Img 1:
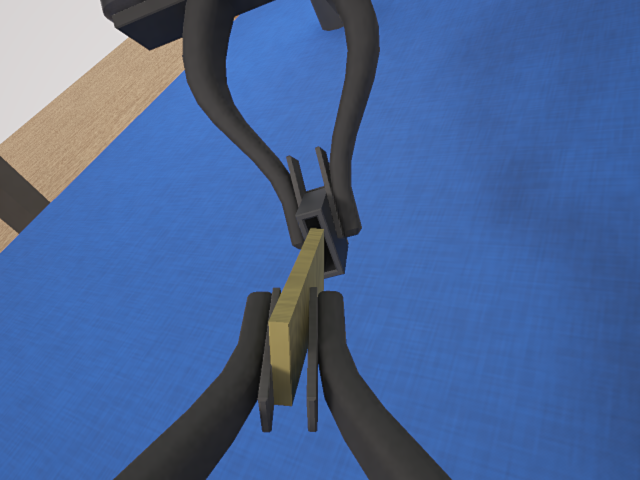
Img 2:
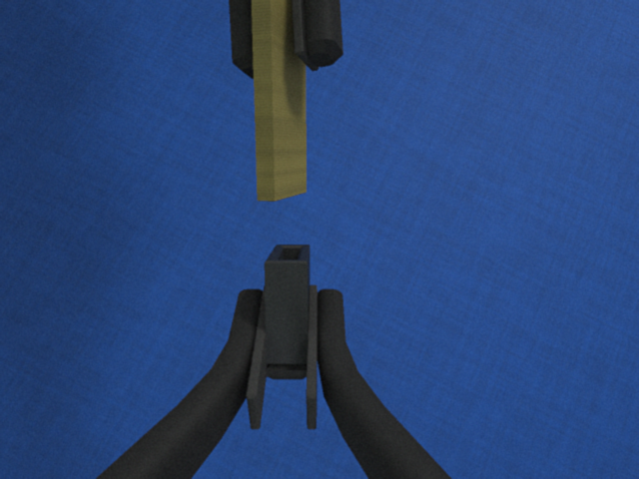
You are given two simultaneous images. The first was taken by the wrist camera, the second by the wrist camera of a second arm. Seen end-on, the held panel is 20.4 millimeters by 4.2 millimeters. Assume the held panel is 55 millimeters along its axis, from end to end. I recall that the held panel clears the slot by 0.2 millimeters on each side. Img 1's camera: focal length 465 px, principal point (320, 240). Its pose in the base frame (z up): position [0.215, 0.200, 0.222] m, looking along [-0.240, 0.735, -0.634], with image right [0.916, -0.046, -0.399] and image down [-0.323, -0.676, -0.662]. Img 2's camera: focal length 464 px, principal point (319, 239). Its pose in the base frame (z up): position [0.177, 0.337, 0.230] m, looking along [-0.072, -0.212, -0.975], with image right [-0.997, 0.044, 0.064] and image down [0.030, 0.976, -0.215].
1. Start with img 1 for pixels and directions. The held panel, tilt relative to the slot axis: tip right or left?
Right

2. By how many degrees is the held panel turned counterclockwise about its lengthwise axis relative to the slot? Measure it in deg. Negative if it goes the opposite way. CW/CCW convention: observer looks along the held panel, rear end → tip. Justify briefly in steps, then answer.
Across its tip, its midline runs from (310, 258) to (324, 259)
Matched to the slot, that would run from (311, 260) to (323, 257)
So it's rolled about 18° clockwise
Final answer: -18

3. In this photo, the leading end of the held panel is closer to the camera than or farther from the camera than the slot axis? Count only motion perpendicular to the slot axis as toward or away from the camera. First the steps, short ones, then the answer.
Img 1: tip at (317, 259), slot at (320, 245)
Img 2: tip at (283, 196), slot at (289, 251)
Let g be the gap along the axis, d the offset away from img 1's camera, and s the offset to the right in img 1
s ≈ 0.2 mm
In img 1 it looks 4.2 mm out along the axis: 0.44 g + 0.9 d = 4.2
In img 2 it looks 13.1 mm out along the axis: 0.99 g + 0.13 d + 0.09 s = 13.1
Solving: g = 13.5 mm, d = -1.9 mm
Final answer: Closer

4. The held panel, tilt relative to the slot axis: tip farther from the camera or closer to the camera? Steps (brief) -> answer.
If it were straight, the held panel would be seen about 28° from end-on
It's seen about 25° from end-on
Its rear end leans 28 - 25 = 3° closer to the camera, so its tip points farther from the camera
Final answer: Farther

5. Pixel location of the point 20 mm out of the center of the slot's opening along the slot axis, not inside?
(313, 274)

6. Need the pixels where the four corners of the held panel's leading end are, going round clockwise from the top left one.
(310, 228), (324, 228), (324, 288), (311, 287)

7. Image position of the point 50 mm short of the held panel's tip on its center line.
(285, 350)

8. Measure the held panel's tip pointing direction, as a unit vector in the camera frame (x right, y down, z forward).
[0.13, -0.36, 0.93]

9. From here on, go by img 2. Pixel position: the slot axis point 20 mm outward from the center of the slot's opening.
(288, 168)

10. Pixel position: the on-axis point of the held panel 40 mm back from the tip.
(280, 14)

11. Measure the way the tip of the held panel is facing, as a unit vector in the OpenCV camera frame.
[0.00, 0.98, 0.20]

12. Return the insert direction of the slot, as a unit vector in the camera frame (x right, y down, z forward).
[0.00, 0.99, 0.13]

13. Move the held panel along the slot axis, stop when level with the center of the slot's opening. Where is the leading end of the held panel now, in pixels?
(284, 252)

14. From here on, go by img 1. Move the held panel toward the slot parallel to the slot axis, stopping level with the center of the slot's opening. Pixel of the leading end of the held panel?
(322, 241)
